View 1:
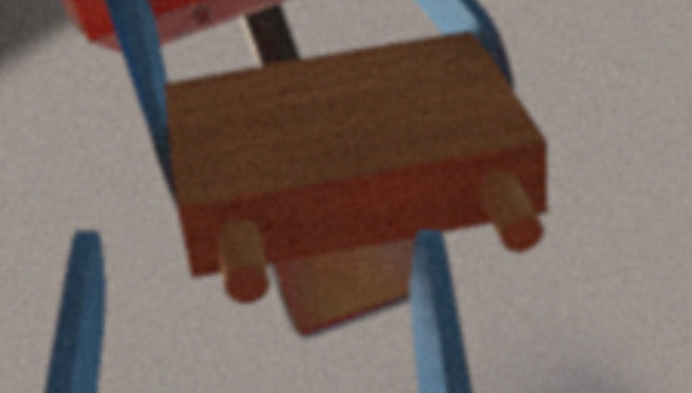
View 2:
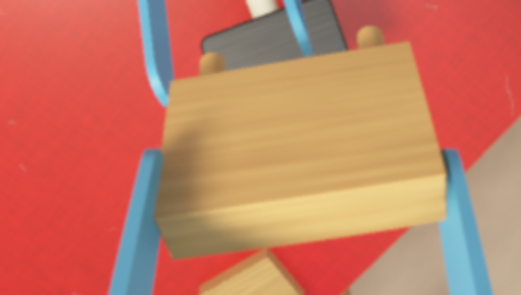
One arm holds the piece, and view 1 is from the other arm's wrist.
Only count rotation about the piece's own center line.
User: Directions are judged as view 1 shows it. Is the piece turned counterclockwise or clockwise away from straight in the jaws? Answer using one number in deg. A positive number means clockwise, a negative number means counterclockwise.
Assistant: 10
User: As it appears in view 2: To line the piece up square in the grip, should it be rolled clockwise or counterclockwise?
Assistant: clockwise
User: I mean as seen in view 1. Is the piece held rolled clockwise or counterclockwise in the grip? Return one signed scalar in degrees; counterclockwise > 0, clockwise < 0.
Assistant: -10
